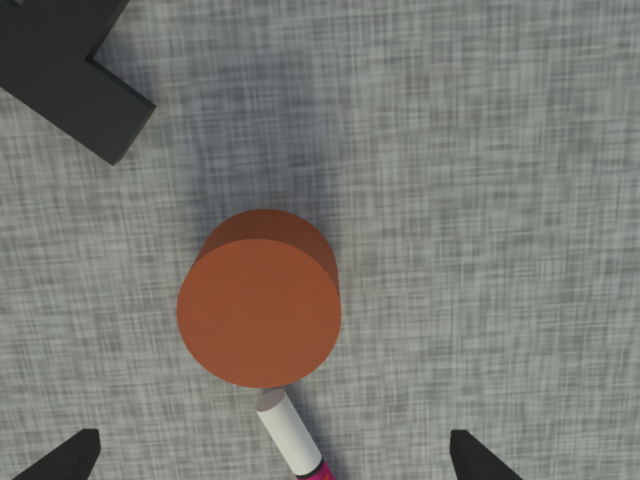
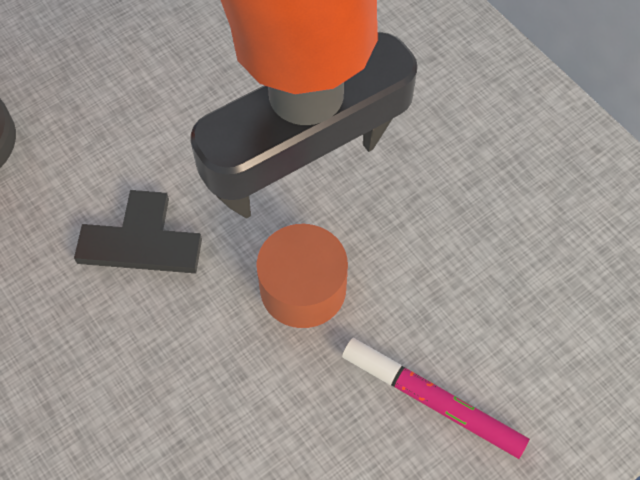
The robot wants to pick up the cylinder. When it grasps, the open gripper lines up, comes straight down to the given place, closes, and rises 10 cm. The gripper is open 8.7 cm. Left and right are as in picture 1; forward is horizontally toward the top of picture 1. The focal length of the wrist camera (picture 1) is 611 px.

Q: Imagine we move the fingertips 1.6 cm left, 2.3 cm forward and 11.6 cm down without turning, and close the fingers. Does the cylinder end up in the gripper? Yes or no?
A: No
